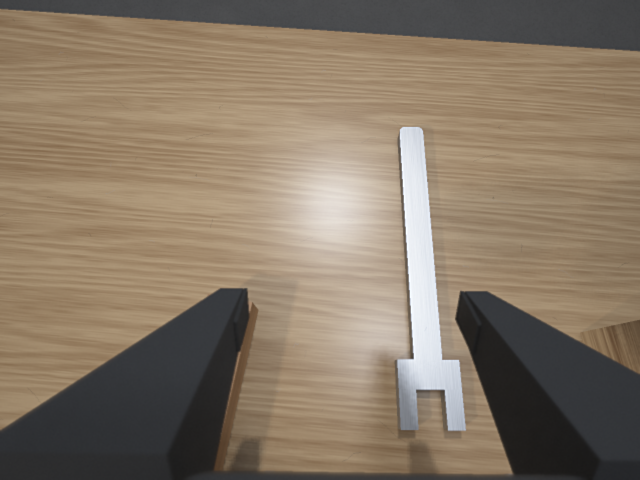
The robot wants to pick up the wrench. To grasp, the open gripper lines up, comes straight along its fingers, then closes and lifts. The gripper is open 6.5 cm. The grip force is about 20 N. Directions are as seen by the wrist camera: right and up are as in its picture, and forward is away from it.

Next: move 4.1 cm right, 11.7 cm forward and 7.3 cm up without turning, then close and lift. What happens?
It's held firmly, and lifts cleanly.

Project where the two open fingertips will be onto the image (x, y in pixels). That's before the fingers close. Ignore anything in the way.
(352, 149) and (463, 150)

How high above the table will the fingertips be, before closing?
0.6 cm

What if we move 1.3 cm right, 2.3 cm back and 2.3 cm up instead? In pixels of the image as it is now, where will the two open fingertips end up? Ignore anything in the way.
(282, 224) and (536, 227)

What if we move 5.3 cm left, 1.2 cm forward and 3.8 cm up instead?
(99, 186) and (289, 188)

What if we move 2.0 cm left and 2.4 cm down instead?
(185, 380) and (393, 383)

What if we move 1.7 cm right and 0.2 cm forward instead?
(301, 301) and (507, 304)
